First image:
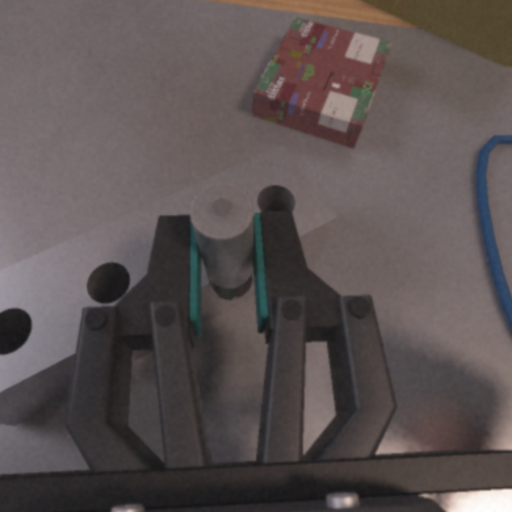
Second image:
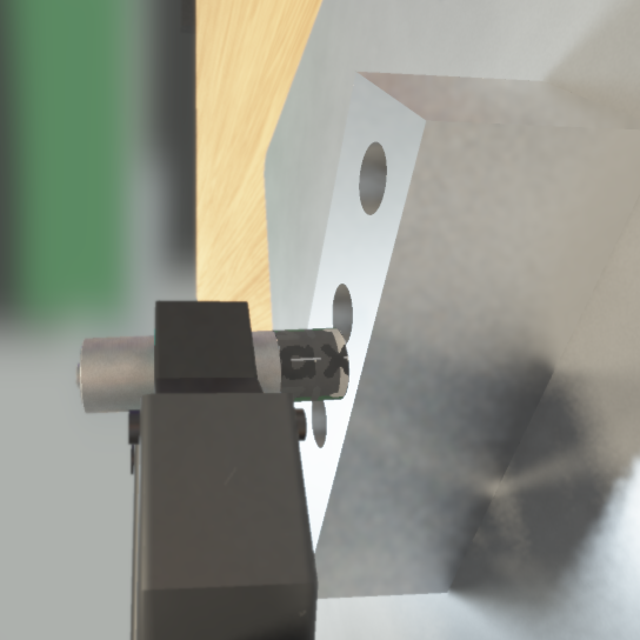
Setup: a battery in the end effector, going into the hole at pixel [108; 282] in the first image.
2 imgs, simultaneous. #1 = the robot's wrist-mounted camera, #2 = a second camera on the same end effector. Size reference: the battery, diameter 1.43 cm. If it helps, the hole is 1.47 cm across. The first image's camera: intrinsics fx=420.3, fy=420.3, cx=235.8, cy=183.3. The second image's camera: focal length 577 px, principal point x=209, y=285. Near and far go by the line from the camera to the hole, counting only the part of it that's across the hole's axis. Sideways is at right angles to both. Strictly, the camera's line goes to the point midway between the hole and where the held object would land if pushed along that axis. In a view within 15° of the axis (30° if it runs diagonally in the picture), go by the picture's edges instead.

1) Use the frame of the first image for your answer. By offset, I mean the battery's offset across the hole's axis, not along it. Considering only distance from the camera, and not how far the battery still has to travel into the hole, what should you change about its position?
Move it farther from the camera
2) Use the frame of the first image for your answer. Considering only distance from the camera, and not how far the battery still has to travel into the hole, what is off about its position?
It is too close to the camera
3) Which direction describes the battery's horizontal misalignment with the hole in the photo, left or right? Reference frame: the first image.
Right
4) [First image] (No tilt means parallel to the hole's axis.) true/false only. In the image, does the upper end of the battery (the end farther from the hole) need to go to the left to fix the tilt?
false
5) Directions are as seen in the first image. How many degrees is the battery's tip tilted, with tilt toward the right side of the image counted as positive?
3°
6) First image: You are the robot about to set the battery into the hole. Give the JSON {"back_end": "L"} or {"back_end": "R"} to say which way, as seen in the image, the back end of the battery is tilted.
{"back_end": "L"}
